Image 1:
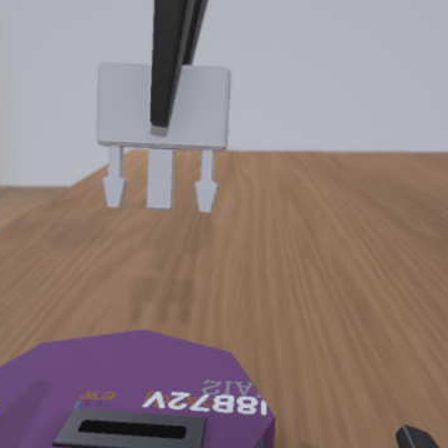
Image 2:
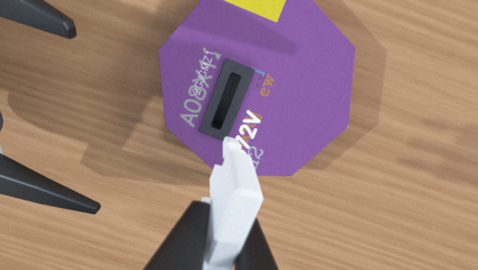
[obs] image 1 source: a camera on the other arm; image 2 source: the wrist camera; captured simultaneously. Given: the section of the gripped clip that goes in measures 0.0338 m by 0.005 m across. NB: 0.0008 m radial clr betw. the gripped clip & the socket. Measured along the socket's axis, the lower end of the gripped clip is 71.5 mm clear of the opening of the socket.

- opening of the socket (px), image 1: (132, 429)
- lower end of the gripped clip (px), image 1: (159, 209)
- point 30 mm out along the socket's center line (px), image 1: (127, 346)
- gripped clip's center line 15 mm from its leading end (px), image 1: (161, 157)
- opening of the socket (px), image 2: (225, 101)
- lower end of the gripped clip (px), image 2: (218, 172)
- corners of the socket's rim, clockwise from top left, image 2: (231, 71), (241, 75), (220, 130), (210, 126)
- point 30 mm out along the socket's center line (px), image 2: (219, 114)
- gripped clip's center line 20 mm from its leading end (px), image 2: (221, 204)
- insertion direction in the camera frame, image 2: [0.06, -0.31, 0.95]
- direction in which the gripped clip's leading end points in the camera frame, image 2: [-0.10, -0.40, 0.91]
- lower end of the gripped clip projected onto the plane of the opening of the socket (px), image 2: (233, 121)
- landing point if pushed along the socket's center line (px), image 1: (166, 414)
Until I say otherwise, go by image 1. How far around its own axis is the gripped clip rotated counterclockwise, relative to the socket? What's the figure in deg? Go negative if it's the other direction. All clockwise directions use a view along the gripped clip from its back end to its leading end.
2
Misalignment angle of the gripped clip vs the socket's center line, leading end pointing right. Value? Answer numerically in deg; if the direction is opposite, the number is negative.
-4
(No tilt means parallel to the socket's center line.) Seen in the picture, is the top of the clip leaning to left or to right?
right
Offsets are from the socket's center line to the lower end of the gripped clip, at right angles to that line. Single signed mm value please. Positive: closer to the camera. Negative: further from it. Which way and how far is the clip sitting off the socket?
-6.2
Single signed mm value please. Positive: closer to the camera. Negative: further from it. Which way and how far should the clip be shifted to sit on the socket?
6.2
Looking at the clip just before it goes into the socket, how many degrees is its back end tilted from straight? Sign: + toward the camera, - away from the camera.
-10°
